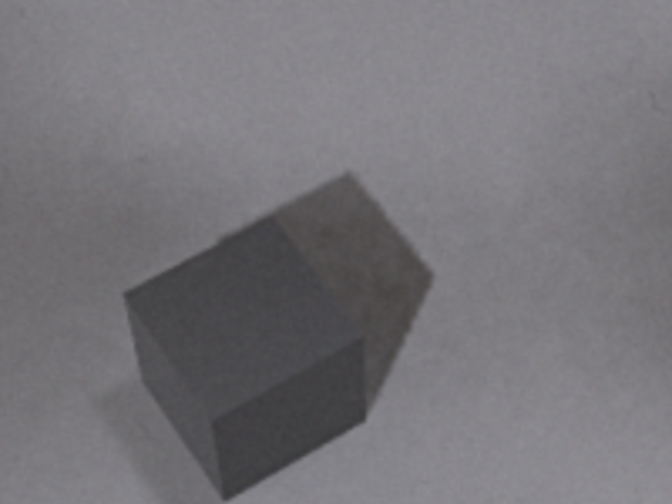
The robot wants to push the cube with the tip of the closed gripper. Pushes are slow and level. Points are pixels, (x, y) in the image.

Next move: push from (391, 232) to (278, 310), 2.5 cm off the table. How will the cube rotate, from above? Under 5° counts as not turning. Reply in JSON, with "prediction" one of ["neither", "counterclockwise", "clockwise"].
{"prediction": "neither"}

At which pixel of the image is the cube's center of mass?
(248, 359)
